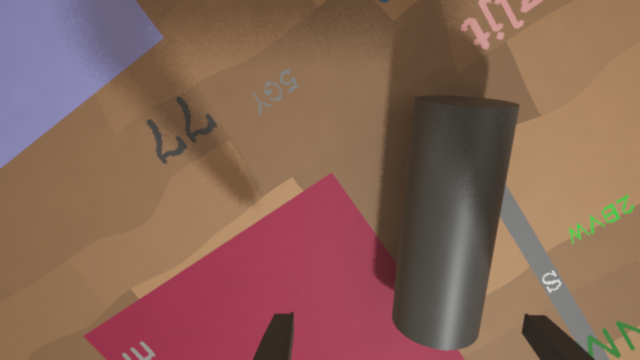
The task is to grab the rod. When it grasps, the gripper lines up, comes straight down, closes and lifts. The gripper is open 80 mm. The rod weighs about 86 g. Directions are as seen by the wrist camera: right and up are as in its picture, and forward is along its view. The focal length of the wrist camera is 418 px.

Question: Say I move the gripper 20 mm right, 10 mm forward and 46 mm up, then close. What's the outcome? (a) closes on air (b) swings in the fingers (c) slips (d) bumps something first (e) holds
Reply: e

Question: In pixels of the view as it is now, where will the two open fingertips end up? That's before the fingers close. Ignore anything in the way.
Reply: (349, 188) and (563, 189)
